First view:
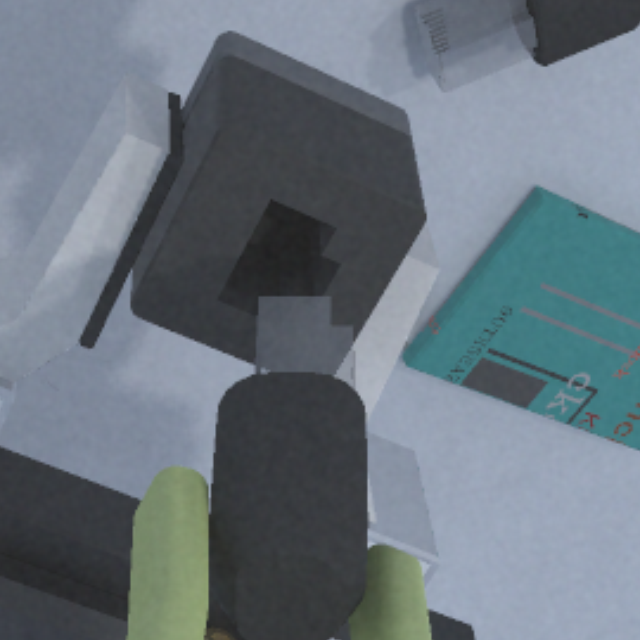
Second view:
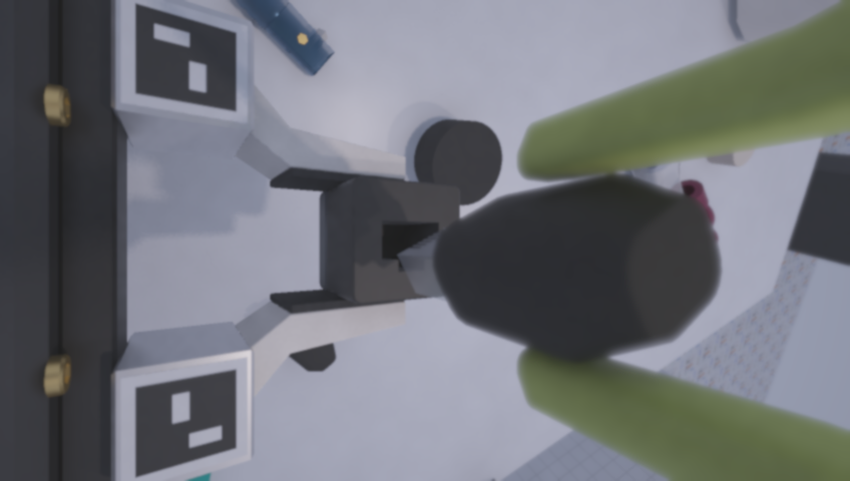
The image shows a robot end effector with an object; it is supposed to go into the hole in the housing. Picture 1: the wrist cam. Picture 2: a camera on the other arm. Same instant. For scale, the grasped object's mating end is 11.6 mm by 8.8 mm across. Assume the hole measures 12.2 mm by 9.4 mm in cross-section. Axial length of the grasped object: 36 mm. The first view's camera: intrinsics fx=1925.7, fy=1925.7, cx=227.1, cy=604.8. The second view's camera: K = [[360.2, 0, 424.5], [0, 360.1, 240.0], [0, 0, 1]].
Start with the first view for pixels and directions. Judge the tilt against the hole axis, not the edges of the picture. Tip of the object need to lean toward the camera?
No

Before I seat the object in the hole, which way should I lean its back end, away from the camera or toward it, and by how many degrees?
Toward the camera, by 4 degrees.

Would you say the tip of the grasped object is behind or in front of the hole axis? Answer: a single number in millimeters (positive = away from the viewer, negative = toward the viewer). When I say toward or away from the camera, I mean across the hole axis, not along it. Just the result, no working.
2.7

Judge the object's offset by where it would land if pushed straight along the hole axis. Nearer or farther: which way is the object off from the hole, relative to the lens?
Farther

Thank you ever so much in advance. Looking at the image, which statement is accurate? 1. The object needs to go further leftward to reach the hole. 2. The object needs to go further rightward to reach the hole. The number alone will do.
1

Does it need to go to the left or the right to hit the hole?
left

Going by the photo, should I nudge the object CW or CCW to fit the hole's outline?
Nudge it 27° CW.

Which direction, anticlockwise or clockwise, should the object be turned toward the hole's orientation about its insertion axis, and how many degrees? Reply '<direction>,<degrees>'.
clockwise,27

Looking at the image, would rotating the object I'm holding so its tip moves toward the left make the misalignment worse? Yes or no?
No
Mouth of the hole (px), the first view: [276, 264]
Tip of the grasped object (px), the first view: [294, 346]
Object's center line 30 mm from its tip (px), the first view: [288, 555]
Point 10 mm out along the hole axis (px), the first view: [278, 316]
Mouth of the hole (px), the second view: [411, 240]
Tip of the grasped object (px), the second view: [436, 256]
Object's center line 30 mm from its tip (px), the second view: [603, 264]
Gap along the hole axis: 11.1 mm
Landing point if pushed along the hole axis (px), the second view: [403, 253]
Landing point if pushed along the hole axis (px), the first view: [290, 287]
